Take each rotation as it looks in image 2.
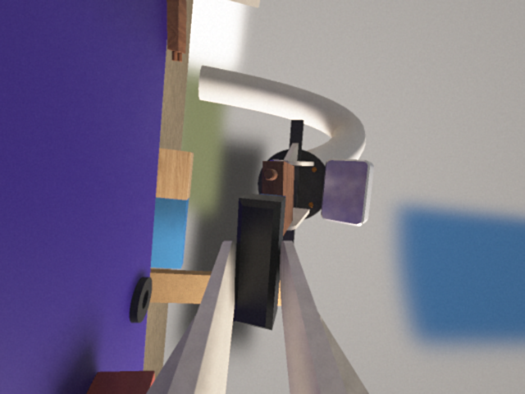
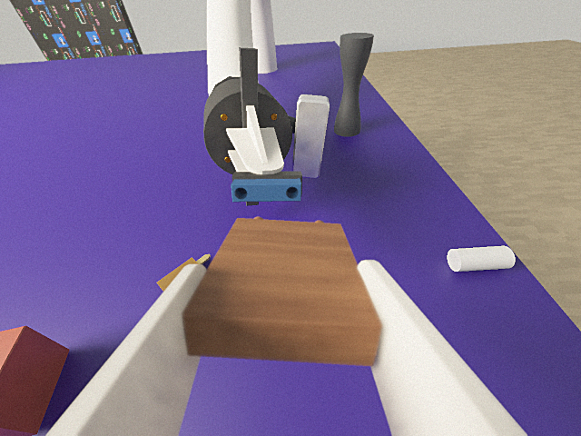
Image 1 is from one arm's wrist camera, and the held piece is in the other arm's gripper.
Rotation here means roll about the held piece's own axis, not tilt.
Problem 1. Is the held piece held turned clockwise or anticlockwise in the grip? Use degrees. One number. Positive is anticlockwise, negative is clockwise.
-3
